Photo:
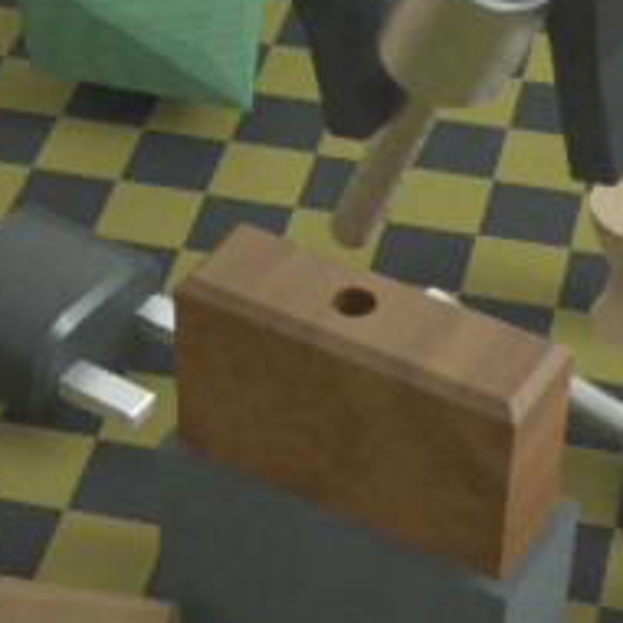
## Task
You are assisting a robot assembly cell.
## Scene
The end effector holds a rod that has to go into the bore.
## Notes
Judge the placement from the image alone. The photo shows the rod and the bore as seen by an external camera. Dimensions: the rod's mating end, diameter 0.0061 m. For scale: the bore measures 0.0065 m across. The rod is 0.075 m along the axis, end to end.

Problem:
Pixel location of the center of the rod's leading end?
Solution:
(350, 229)

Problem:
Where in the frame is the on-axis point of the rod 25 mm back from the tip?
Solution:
(393, 148)

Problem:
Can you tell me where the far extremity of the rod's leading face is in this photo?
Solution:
(353, 209)

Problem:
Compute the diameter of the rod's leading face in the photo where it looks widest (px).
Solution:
45

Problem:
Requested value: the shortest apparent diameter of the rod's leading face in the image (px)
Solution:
40

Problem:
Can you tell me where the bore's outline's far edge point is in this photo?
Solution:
(354, 287)

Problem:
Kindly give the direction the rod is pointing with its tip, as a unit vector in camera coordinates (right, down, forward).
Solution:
[-0.18, 0.33, 0.93]

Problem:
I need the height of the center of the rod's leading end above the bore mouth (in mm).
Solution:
13.6

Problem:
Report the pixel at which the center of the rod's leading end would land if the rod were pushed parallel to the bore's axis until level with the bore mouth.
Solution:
(348, 306)

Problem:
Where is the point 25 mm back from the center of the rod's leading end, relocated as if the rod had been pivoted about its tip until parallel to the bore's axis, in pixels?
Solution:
(355, 75)

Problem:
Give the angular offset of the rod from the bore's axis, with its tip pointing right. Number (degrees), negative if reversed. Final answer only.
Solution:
-12

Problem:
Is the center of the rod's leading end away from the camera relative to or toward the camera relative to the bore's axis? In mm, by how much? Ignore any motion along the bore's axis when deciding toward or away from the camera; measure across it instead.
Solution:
0.9 mm toward

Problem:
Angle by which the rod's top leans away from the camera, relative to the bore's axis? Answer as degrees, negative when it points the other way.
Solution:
-27

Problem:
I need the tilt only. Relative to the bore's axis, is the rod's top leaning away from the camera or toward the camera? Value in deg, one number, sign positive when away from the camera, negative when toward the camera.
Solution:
-27

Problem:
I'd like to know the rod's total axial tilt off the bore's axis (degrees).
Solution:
29
